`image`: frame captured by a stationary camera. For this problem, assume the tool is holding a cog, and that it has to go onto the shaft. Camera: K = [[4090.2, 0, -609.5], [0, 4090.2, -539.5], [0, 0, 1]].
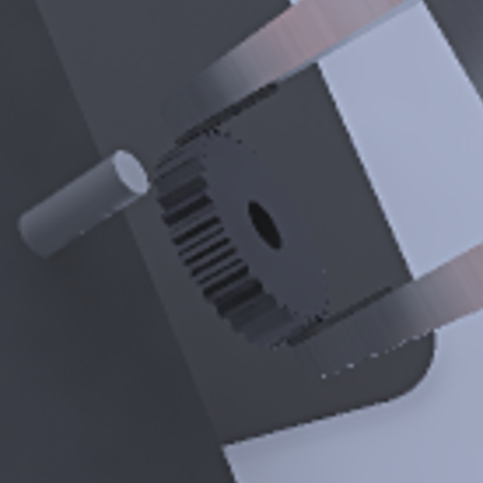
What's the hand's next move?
Tilt the cog's tail end 3 degrees toward the top of the picture and 8 degrees toward the viewer, pivoting on its leading end. Shift the cog 17.2 mm toward the top of the picture and 2.6 mm away from the viewer. Then guide it straight on.
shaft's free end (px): (131, 172)
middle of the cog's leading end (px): (220, 250)
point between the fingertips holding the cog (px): (236, 241)
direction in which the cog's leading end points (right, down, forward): [-0.73, 0.54, 0.42]
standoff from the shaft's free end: 7.0 mm
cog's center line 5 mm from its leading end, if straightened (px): (244, 234)
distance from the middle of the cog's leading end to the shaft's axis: 17.4 mm
